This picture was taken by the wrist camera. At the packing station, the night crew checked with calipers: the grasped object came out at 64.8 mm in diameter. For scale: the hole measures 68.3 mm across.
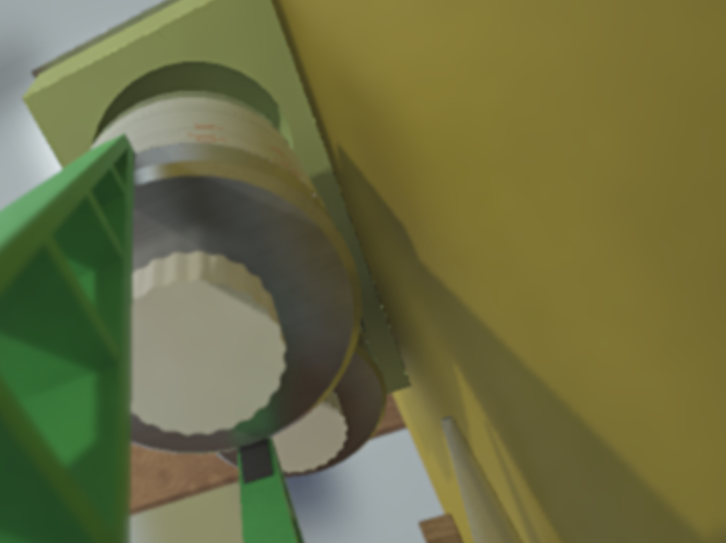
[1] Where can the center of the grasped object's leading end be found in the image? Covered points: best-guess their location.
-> (188, 206)
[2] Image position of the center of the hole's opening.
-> (191, 167)
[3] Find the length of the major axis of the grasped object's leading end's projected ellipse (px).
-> 212 px
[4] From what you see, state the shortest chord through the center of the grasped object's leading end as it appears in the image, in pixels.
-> 202 px
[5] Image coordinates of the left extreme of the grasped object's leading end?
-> (84, 214)
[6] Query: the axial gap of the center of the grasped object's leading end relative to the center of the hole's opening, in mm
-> 38.5 mm
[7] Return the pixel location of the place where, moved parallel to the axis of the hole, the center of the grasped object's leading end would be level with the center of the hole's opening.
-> (186, 162)
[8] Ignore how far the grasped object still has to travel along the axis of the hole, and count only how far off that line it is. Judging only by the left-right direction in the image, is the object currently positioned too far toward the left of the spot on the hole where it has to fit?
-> Yes
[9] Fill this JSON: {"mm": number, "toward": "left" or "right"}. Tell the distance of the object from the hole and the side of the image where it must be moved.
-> {"mm": 1.6, "toward": "right"}
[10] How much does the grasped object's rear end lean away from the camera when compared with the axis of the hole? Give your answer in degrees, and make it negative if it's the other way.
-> -3
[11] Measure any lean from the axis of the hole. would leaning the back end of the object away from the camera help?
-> yes
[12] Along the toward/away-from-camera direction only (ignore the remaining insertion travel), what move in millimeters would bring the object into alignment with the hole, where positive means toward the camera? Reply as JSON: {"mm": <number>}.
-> {"mm": -1.8}
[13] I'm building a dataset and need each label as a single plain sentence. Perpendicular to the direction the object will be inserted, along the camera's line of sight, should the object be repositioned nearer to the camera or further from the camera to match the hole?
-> It should be repositioned further from the camera.
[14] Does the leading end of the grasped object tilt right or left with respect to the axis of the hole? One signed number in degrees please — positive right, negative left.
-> 1
